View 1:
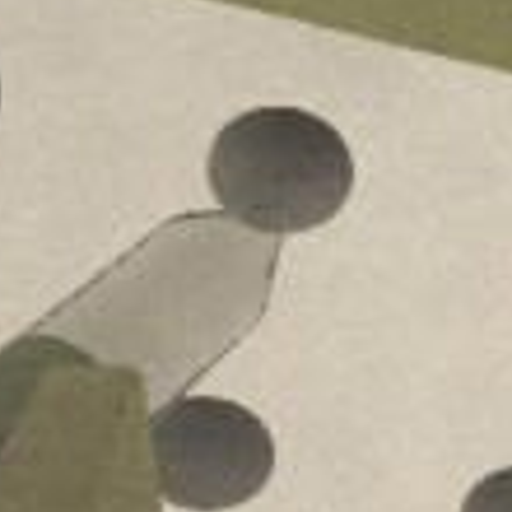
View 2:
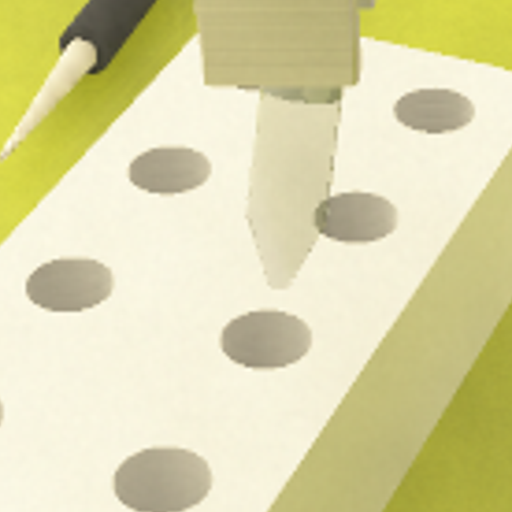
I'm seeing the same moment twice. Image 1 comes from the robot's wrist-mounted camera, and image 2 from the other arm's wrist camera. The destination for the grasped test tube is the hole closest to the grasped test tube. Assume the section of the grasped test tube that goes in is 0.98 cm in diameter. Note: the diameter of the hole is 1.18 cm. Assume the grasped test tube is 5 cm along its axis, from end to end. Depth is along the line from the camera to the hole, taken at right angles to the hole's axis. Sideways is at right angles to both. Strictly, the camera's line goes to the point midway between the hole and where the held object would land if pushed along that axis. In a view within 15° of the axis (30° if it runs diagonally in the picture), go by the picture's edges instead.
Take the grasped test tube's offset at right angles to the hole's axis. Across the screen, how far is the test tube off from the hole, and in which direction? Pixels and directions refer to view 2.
2 mm to the right
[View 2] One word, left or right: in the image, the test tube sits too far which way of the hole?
right
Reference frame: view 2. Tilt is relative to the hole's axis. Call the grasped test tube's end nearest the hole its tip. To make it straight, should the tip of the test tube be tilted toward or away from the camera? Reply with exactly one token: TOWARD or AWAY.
AWAY
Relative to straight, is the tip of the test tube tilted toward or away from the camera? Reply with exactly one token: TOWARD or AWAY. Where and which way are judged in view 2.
TOWARD
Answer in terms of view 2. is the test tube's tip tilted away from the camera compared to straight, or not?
no
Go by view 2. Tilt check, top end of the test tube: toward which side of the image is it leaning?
Right
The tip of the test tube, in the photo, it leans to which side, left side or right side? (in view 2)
left
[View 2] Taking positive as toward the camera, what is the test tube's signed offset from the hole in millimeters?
+2 mm
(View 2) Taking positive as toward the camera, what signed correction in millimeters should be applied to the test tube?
-2 mm
